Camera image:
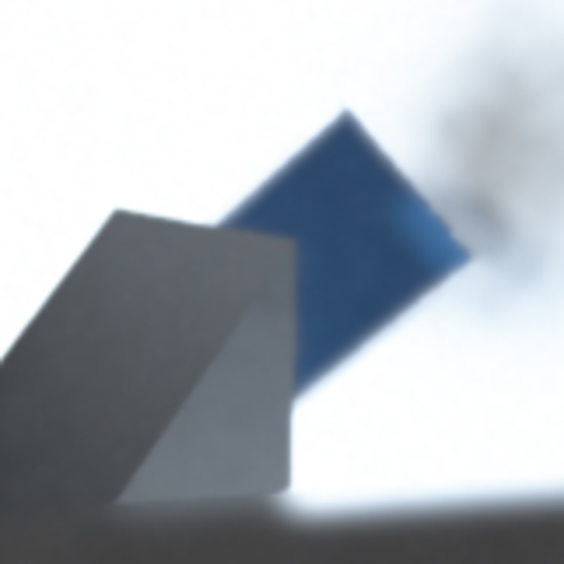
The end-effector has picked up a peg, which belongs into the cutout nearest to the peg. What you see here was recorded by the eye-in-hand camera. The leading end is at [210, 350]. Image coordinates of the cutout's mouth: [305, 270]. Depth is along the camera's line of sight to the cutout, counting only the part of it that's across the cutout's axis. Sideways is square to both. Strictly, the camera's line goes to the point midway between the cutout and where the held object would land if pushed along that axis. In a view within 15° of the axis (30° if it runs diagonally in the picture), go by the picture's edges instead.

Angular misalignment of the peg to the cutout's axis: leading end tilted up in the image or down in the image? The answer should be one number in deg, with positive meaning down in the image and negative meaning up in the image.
-9
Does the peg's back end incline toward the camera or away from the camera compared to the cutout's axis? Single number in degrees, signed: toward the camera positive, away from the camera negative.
1
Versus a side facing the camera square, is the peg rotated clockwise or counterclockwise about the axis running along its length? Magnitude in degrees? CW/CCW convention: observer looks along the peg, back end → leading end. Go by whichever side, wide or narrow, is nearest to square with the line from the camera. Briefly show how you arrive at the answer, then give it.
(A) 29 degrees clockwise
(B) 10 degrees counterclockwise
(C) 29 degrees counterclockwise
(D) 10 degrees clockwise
Across its leading end, its midline runs from [122, 332] to [299, 369]
Square to the camera, that would run from [132, 296] to [287, 405]
So it's rolled about 29° counterclockwise
Final answer: C
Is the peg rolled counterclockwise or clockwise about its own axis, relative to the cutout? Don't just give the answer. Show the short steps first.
Across its leading end, its midline runs from [122, 332] to [299, 369]
Matched to the cutout, that would run from [142, 285] to [277, 415]
So it's rolled about 41° counterclockwise
Final answer: counterclockwise
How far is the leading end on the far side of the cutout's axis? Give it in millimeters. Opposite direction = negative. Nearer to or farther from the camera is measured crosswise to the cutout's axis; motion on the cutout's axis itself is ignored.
-0.7
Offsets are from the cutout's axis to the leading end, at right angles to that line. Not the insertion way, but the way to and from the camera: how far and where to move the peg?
0.7 mm farther from the camera
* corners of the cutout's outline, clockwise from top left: [154, 277], [341, 110], [467, 264], [272, 420]
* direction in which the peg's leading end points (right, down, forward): [0.45, -0.66, 0.60]
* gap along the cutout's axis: 7.4 mm
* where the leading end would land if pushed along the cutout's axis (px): [315, 258]
